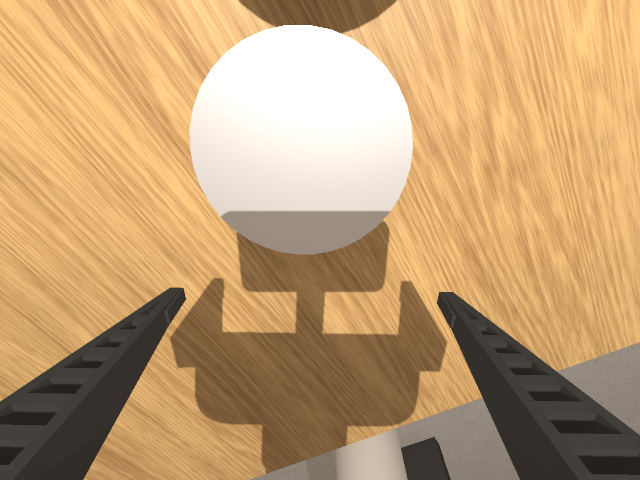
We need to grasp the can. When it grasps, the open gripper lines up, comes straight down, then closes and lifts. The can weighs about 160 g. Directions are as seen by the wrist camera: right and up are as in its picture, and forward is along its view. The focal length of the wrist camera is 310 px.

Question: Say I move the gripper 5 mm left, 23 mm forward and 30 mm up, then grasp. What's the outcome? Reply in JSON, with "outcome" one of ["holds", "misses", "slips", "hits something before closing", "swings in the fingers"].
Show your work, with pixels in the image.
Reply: Open fingertips: (194, 222) and (407, 225)
Their height above the table: 22 mm
Way in: clear.
The fingers overlap it by 13 mm from their tips.
They meet a corner or a slope.
That's too steep for friction to hold.
Answer: {"outcome": "slips"}

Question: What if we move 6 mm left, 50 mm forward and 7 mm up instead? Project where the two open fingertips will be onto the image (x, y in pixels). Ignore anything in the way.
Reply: (212, 265) and (392, 268)

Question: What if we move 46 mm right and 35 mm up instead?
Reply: (302, 205) and (554, 208)

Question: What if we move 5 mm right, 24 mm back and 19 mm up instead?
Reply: (167, 247) and (481, 252)

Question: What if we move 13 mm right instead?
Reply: (218, 293) and (471, 297)
